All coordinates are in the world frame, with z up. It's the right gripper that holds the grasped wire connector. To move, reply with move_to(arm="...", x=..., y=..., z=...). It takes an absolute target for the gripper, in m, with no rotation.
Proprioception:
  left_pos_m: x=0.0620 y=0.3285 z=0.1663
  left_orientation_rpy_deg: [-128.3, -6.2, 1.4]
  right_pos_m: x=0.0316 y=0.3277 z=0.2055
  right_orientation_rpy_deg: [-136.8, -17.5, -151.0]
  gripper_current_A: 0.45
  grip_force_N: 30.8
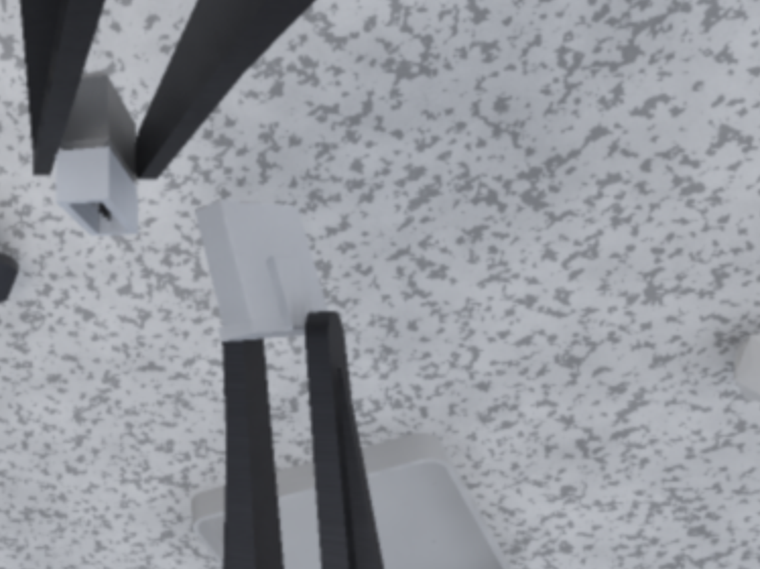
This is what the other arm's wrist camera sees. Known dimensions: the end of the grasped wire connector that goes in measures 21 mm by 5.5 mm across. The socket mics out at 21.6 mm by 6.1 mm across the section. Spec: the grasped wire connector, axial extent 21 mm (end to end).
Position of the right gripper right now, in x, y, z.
x=0.0316 y=0.3277 z=0.2055
